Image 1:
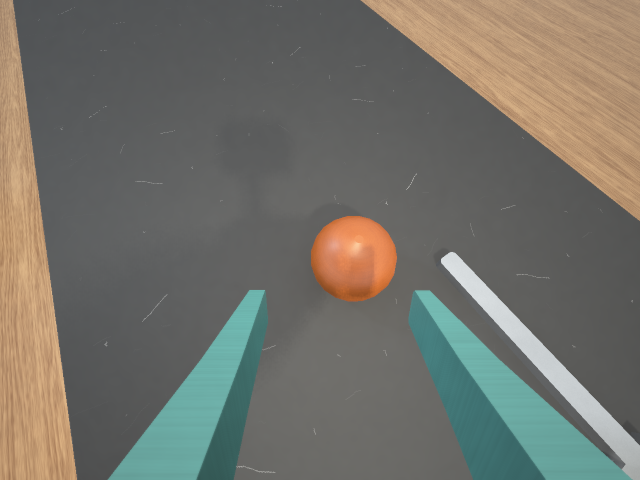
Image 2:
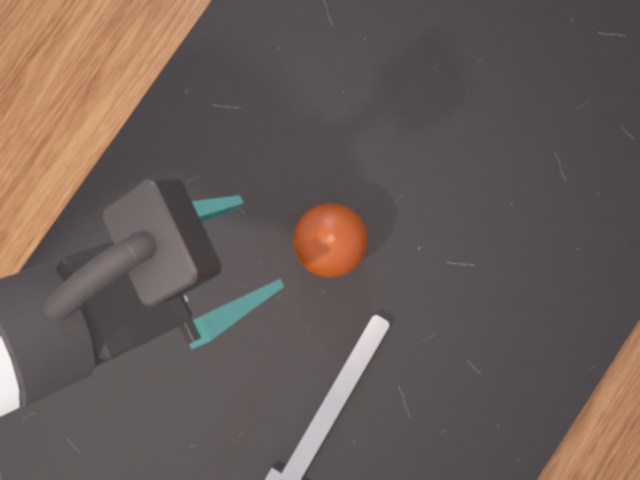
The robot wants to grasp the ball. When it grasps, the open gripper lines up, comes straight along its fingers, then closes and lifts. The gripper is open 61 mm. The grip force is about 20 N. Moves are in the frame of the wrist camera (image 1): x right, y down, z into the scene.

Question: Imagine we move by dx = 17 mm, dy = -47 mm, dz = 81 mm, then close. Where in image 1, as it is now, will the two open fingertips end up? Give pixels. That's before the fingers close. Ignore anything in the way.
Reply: (312, 213) and (395, 214)

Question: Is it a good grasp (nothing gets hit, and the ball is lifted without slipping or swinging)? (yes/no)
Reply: no

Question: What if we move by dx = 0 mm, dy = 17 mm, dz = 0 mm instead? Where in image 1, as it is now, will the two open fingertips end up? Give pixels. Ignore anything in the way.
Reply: (266, 345) and (410, 345)

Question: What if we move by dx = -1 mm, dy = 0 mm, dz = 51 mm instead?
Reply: (282, 285) and (381, 285)

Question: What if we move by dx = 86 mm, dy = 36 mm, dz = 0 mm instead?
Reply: (470, 390) and (612, 389)

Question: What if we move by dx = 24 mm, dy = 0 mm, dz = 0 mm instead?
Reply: (323, 304) and (467, 304)
